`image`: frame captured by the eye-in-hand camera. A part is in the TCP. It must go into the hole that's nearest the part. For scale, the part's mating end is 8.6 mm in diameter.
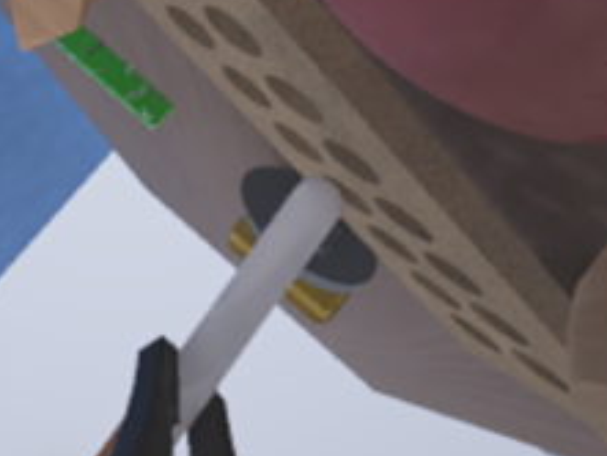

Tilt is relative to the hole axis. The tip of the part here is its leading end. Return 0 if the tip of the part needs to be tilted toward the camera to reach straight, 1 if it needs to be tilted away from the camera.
1
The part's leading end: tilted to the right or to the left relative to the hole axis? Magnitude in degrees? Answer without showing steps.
Left, 3°
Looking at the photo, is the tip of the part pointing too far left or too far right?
It's pointing too far left.
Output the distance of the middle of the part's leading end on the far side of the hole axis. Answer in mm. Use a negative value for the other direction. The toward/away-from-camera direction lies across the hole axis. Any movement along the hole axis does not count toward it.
-2.5
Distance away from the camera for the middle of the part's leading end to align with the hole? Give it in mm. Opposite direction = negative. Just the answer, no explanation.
2.5
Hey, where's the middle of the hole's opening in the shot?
(350, 161)
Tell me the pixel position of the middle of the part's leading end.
(331, 182)
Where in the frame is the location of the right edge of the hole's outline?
(380, 184)
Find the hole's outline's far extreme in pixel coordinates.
(345, 168)
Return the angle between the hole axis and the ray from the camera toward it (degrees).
75°
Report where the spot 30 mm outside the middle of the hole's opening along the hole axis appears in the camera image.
(244, 292)
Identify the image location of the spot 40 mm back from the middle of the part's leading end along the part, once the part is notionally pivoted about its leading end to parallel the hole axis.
(182, 365)
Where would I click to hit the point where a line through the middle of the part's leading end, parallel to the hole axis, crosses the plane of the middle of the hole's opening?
(351, 157)
